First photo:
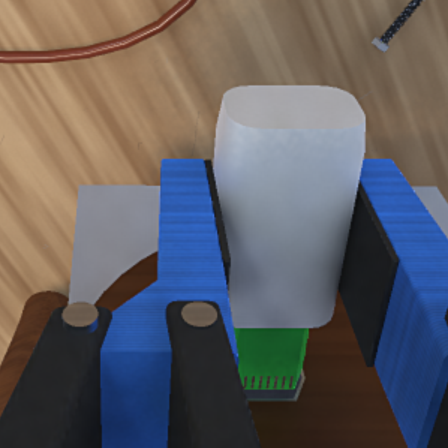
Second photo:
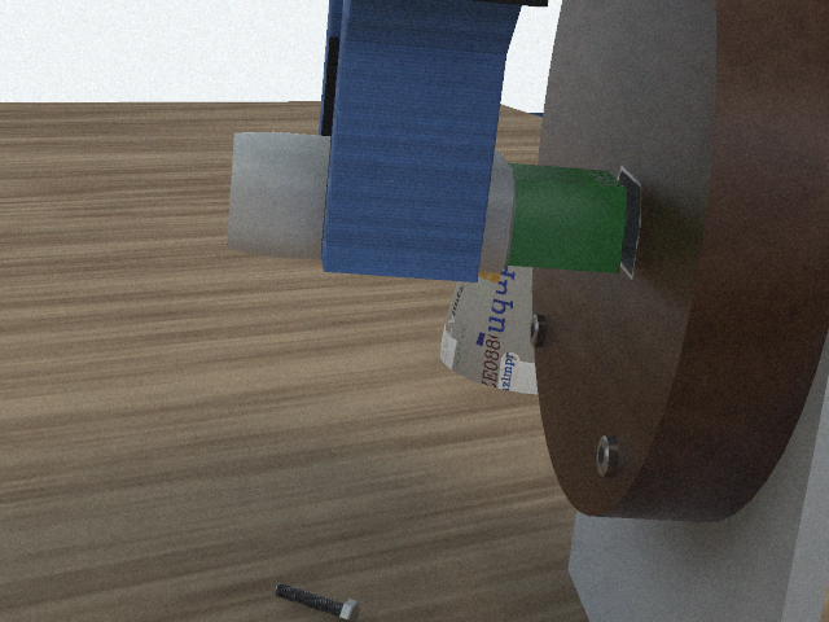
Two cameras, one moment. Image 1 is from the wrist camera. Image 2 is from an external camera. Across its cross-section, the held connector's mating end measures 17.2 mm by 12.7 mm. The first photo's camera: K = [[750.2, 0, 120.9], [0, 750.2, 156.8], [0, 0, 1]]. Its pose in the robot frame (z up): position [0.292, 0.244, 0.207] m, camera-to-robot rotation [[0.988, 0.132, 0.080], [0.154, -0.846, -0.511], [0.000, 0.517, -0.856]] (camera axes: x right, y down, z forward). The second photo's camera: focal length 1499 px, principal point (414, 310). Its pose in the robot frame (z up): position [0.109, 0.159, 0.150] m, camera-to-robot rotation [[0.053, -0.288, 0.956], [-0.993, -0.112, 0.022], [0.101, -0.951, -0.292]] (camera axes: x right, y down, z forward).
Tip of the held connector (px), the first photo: (258, 365)
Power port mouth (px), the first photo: (257, 373)
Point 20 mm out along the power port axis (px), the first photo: (267, 298)
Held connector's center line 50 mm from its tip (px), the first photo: (286, 153)
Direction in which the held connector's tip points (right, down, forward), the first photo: [0.00, 0.86, 0.52]
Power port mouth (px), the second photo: (624, 219)
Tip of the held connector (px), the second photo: (612, 219)
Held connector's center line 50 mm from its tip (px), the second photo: (290, 194)
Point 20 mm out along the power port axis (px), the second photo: (498, 209)
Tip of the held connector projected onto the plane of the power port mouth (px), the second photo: (624, 220)
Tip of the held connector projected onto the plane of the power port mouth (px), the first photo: (257, 372)
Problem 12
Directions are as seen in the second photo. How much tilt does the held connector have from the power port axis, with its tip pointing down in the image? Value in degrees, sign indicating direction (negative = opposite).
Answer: 0.0
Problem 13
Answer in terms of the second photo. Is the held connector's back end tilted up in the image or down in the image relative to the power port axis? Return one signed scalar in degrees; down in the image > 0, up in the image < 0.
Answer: 0.0
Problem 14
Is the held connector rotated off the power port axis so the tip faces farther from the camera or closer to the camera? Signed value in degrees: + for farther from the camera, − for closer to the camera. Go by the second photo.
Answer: 0.2
